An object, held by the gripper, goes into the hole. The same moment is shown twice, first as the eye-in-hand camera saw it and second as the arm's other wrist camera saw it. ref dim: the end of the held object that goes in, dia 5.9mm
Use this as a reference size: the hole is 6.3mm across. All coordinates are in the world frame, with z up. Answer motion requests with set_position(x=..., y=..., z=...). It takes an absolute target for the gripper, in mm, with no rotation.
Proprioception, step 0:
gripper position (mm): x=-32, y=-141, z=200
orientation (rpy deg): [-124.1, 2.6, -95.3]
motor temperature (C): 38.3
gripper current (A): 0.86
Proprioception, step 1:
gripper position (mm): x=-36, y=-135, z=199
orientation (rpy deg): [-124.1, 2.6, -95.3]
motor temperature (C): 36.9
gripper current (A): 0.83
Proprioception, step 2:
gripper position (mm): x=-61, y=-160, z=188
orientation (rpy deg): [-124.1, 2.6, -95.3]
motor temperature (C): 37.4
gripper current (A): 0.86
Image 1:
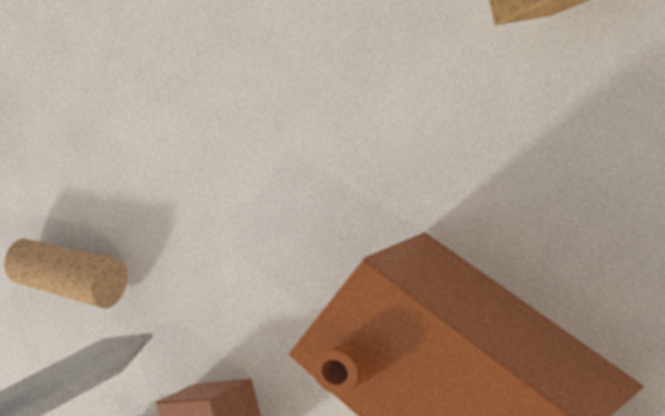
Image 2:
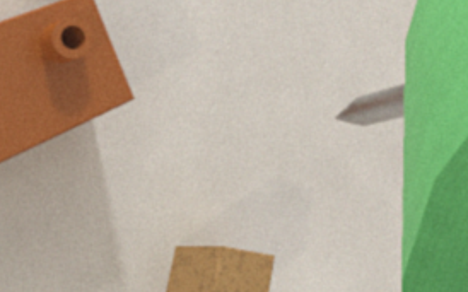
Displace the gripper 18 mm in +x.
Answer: set_position(x=-43, y=-160, z=188)

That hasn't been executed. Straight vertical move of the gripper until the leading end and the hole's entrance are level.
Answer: set_position(x=-61, y=-160, z=111)
